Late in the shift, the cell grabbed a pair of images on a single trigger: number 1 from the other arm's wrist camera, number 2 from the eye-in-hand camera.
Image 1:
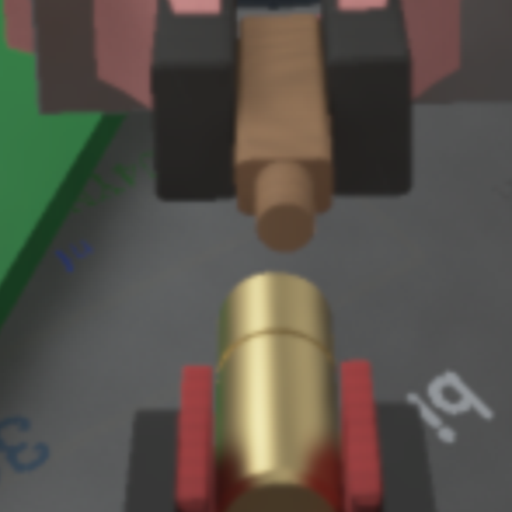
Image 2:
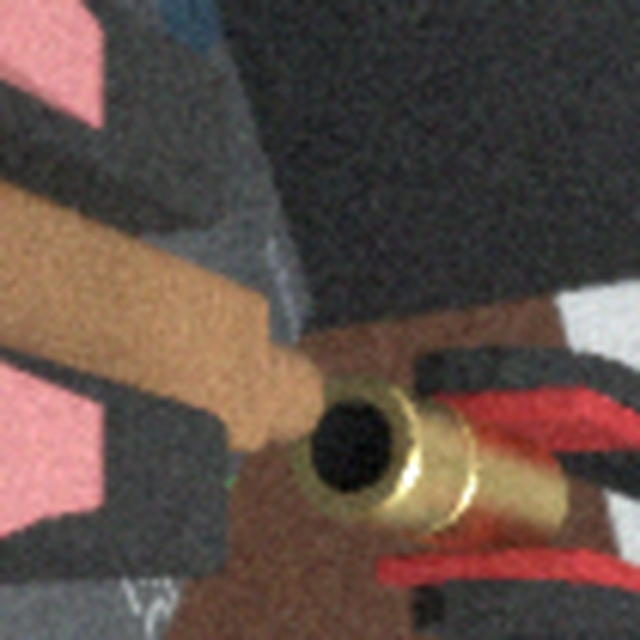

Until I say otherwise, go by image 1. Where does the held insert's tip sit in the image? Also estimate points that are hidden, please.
[285, 228]

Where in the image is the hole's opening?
[275, 319]

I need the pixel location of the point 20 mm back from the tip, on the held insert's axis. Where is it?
[282, 112]

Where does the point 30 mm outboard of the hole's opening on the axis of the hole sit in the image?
[271, 131]

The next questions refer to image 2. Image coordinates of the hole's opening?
[351, 446]

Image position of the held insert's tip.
[285, 396]

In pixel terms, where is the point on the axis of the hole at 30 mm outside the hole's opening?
[46, 344]

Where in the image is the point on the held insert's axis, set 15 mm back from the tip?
[129, 339]

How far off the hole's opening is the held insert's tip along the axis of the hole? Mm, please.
10.7 mm

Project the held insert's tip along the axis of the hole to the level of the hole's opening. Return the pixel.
[375, 428]

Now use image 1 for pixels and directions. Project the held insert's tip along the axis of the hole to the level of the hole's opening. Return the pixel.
[288, 301]

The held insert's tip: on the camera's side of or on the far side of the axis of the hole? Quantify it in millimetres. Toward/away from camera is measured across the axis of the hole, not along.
1.7 mm to the camera's side

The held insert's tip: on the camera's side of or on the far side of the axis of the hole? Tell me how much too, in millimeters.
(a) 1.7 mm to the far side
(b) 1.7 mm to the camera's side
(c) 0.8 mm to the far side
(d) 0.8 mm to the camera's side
b
